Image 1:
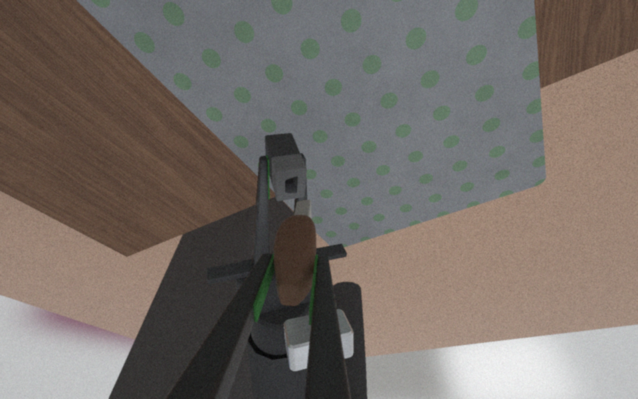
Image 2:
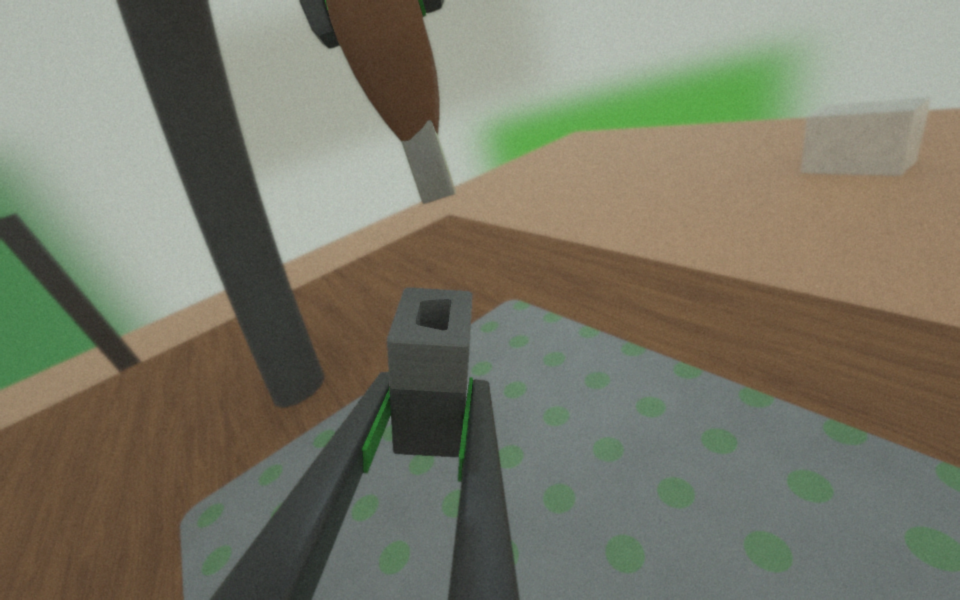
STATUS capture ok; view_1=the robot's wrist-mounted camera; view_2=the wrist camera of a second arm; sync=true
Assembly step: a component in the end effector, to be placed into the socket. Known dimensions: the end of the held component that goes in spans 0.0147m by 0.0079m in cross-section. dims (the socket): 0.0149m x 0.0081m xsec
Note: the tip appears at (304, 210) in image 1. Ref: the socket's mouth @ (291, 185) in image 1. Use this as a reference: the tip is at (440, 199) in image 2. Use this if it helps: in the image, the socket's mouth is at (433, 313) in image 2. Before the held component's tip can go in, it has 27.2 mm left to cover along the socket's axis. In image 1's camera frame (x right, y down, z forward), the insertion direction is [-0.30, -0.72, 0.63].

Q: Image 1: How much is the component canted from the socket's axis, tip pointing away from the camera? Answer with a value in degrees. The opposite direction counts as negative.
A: 21
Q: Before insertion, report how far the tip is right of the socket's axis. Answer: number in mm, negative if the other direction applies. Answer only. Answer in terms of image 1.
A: 2.4
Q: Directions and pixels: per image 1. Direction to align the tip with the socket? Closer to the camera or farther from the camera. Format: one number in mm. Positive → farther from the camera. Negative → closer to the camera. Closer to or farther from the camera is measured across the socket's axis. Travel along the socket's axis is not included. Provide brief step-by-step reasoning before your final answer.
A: Image 1: tip at (304, 210), socket at (291, 185)
Image 2: tip at (440, 199), socket at (433, 313)
Let g be the gap along the axis, d the offset away from image 1's camera, and s the offset to the right in image 1
s ≈ 2.4 mm
In image 1 it looks 15.0 mm out along the axis: 0.73 g + 0.69 d - 0.01 s = 15.0
In image 2 it looks 26.8 mm out along the axis: 0.85 g - 0.52 d + 0.09 s = 26.8
Solving: g = 27.1 mm, d = -6.9 mm
Answer: 6.9
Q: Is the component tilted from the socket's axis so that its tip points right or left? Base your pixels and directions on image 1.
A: Right
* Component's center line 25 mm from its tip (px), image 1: (299, 239)
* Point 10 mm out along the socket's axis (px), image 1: (295, 197)
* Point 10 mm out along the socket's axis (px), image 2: (434, 277)
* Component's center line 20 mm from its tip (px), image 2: (411, 111)
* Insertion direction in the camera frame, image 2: [-0.07, 0.86, 0.50]
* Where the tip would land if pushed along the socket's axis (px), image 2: (438, 298)
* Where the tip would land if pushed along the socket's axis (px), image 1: (292, 177)
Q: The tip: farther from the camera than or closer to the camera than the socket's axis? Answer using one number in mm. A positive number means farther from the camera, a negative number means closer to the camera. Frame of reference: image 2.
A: 7.2
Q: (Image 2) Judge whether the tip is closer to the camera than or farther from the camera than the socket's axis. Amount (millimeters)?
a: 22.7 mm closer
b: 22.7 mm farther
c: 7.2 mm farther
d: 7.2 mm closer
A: c
